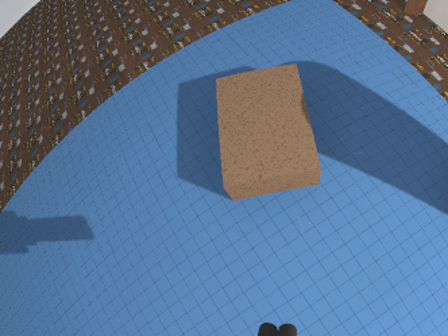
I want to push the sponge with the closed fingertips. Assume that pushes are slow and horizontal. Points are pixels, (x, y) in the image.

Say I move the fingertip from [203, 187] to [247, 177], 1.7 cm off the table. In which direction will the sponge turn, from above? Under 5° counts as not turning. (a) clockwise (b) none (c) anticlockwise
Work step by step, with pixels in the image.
In the image, it goes mostly right.
The center of mass is at [264, 127].
The push's line passes below the center of mass.
Pushing right, below the center of mass, turns it counterclockwise.
Answer: c
